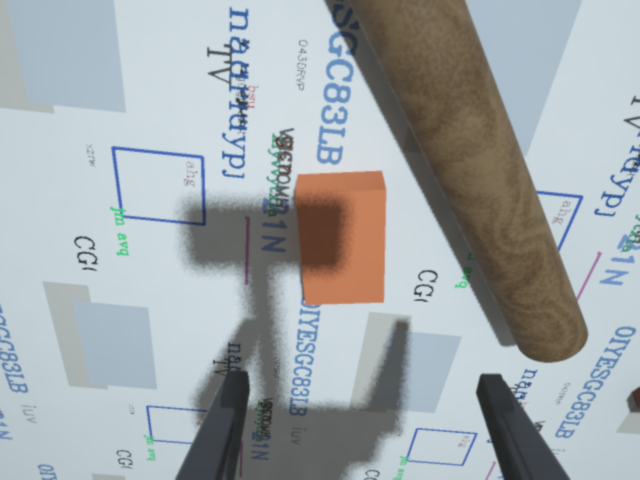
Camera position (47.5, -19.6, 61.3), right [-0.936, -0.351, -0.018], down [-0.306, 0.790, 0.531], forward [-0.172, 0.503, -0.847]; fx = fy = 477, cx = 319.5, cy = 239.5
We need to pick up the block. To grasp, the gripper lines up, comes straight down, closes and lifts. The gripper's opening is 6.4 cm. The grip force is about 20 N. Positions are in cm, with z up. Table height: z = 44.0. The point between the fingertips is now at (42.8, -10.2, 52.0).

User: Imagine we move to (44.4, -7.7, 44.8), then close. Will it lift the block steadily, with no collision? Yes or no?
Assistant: No

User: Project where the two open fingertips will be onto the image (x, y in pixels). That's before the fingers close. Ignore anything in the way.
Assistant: (222, 277) and (370, 278)
